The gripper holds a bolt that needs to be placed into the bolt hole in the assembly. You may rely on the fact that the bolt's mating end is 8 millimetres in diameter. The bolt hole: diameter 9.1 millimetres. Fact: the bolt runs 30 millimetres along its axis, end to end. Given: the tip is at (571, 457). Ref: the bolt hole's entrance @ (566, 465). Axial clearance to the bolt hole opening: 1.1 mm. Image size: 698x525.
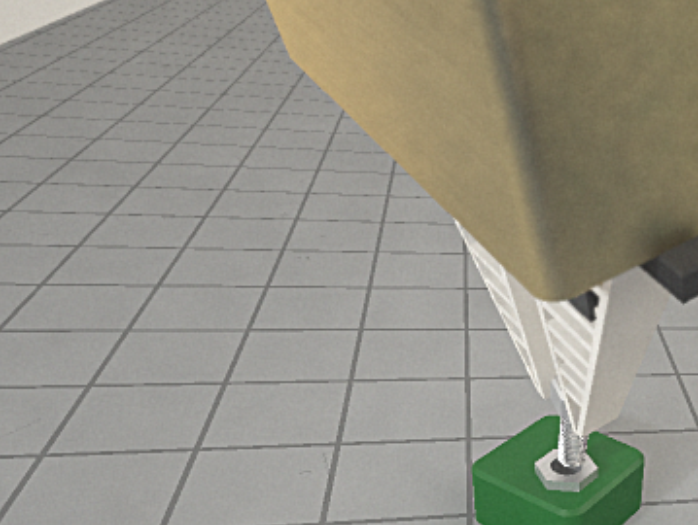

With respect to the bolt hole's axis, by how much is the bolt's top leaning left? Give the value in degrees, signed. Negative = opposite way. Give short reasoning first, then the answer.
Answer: Tip at (571, 457)
10 mm back along its center line: (573, 434)
If it were straight, that would be at (571, 428)
The difference has a component of 2.2 px right
At about 3.67 px/mm, that's 2.2 / 3.67 = 0.6 mm
Its top leans asin(0.6 / 10) = 3° that way, so its tip points left
Answer: -3

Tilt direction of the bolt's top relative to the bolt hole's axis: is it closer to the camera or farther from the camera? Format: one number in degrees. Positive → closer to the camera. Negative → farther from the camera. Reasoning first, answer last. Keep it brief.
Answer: Tip at (571, 457)
10 mm back along its center line: (573, 434)
If it were straight, that would be at (571, 428)
The difference has a component of 5.4 px closer to the camera
At about 2.0 px/mm, that's 5.4 / 2.0 = 2.7 mm
Its top leans asin(2.7 / 10) = 16° that way, so its tip points farther from the camera
Answer: 16
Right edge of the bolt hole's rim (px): (582, 465)
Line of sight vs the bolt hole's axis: 54°
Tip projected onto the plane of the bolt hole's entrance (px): (571, 460)
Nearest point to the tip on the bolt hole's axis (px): (566, 462)
